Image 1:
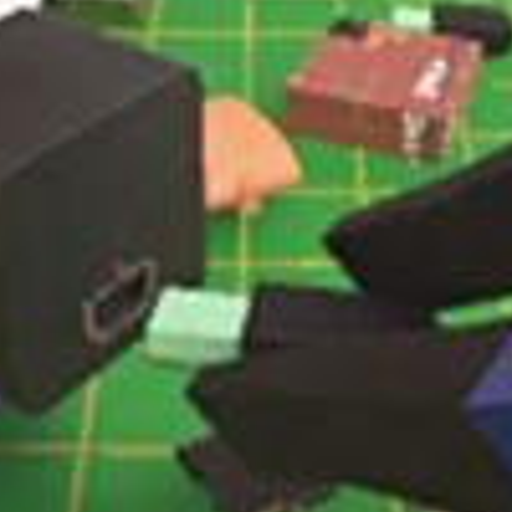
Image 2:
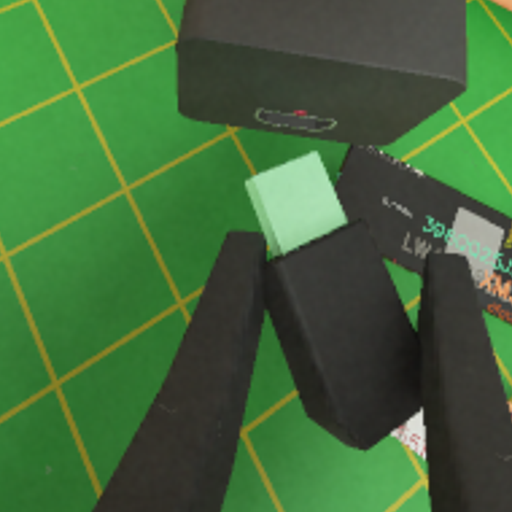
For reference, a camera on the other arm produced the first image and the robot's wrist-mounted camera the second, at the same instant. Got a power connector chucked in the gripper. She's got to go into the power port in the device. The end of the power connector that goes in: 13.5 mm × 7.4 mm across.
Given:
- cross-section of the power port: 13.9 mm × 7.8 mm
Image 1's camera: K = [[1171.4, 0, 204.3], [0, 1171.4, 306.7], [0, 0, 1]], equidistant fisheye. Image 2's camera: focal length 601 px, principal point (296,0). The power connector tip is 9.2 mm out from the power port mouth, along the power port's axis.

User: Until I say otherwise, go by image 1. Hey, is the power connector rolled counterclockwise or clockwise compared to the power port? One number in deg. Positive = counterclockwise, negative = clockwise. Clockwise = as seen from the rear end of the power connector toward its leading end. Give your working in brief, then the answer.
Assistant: Across its leading end, its midline runs from (154,351) to (155,307)
Matched to the power port, that would run from (155,347) to (154,311)
So it's rolled about 14° clockwise
=> -14
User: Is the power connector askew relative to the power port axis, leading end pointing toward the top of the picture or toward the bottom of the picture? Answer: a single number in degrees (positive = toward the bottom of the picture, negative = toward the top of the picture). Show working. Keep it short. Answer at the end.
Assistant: Leading end at (155,329)
20 mm back along its center line: (286,345)
If it were straight, that would be at (259,387)
The difference has a component of 50.5 px toward the top of the picture
At about 6.84 px/mm, that's 50.5 / 6.84 = 7.4 mm
Its rear end leans asin(7.4 / 20) = 22° that way, so its leading end points toward the bottom of the picture
=> 22
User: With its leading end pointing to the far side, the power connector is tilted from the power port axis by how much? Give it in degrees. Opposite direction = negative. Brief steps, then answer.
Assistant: If it were straight, the power connector would be seen about 58° from end-on
It's seen about 80° from end-on
Its rear end leans 80 - 58 = 22° to the far side, so its leading end points to the near side
=> -22
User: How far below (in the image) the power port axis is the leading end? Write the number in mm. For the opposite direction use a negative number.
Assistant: 1.1
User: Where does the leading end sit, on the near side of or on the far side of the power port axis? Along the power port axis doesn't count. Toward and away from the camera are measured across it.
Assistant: Near side
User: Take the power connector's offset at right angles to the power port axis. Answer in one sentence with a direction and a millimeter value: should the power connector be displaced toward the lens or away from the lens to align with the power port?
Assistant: It should be displaced 1.9 mm away from the lens.
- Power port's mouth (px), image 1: (120,302)
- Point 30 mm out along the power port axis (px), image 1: (272,385)
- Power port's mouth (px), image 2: (294,121)
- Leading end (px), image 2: (278,167)
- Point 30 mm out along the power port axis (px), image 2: (274,295)
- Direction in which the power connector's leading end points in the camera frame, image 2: [-0.40, -0.86, 0.32]
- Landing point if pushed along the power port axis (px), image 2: (283,118)
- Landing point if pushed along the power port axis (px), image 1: (111,305)
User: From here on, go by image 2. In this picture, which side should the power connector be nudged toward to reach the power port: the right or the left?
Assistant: It should be nudged toward the right.
